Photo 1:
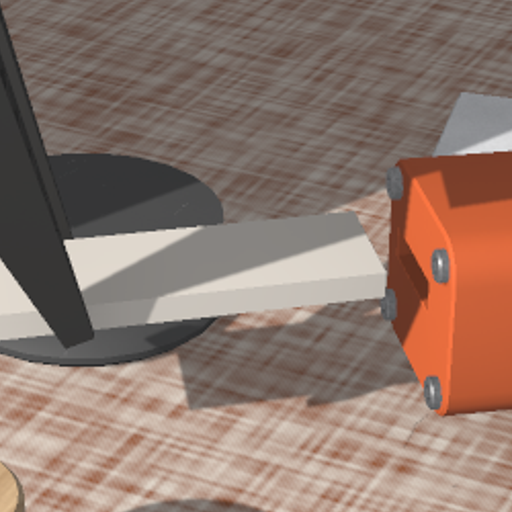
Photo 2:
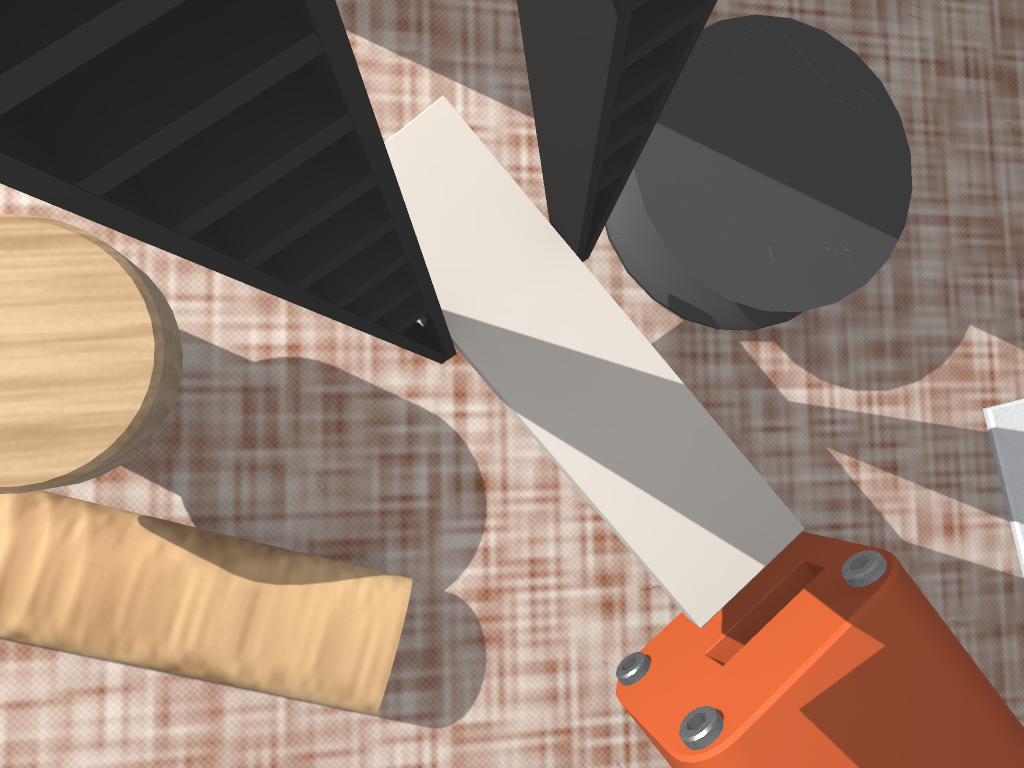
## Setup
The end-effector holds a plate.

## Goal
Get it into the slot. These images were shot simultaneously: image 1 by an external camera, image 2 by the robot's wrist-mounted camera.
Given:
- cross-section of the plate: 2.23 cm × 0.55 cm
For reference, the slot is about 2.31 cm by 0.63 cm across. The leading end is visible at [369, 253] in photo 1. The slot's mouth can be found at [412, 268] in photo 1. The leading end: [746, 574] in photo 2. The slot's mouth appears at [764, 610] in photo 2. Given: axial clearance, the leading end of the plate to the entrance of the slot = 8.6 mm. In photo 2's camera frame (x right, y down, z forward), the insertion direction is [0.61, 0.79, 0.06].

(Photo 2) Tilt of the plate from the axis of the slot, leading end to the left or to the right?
Right

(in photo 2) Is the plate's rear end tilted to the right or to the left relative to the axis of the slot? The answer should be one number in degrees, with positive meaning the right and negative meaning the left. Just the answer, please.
-3

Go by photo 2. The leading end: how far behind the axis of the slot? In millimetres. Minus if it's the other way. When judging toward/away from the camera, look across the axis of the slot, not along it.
-4

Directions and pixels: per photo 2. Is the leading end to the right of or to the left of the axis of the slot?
Right

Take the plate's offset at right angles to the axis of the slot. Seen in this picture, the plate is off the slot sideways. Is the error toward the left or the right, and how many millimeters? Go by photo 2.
Toward the right, 1 mm

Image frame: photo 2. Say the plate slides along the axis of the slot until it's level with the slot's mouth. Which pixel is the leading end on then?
[778, 616]

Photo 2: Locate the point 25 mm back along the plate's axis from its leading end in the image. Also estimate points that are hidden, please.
[644, 454]

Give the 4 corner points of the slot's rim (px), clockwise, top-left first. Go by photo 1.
[398, 227], [428, 283], [427, 312], [396, 255]

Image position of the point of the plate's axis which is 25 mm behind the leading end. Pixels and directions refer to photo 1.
[242, 266]

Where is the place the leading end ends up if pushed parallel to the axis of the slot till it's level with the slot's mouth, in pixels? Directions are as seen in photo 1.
[413, 249]

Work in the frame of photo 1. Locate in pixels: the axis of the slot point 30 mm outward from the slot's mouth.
[259, 281]

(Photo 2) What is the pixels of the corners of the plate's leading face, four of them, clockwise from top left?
[688, 618], [787, 523], [805, 529], [701, 629]

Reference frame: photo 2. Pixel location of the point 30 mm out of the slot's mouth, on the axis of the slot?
[653, 466]

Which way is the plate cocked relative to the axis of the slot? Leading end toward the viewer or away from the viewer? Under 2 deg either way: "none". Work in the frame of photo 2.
none

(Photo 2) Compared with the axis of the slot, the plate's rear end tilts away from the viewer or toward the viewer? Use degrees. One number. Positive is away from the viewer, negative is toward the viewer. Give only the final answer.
-1

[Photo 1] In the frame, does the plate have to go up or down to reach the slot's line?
It has to go down in the frame.

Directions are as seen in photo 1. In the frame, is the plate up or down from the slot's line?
It's up from the line in the frame.

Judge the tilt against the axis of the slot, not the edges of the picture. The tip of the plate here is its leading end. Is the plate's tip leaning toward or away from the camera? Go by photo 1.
It's leaning away from the camera.

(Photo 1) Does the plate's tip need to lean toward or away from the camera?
It needs to lean toward the camera.
